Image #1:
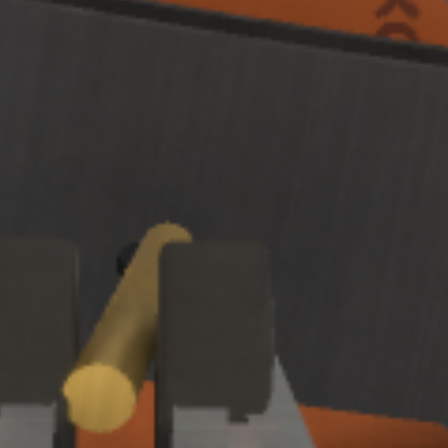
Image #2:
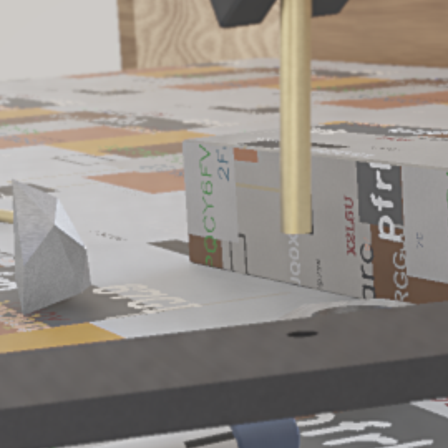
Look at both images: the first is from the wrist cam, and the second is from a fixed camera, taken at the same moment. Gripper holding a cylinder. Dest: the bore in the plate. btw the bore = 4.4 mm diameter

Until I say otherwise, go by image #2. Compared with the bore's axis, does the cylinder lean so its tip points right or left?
left

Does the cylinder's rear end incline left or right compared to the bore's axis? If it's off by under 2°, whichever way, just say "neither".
right

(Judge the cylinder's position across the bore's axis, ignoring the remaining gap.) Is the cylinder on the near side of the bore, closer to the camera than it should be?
Yes

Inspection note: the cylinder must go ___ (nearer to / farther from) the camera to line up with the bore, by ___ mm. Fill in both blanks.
Farther from, 5.6 mm
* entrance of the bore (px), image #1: (140, 265)
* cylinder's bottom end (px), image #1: (167, 247)
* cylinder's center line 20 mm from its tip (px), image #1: (144, 298)
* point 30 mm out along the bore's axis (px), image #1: (123, 349)
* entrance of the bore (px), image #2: (302, 334)
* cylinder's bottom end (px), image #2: (295, 231)
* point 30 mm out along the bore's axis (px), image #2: (290, 115)
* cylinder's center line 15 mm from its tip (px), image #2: (295, 119)
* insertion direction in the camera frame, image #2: [0.06, 0.99, 0.12]
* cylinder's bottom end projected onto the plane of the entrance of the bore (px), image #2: (301, 342)
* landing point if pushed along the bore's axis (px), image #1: (172, 213)

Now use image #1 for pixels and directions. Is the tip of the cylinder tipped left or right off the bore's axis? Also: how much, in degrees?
3° right

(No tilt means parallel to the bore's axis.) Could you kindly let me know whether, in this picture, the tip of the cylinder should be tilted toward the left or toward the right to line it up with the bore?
The tip should be tilted toward the left.
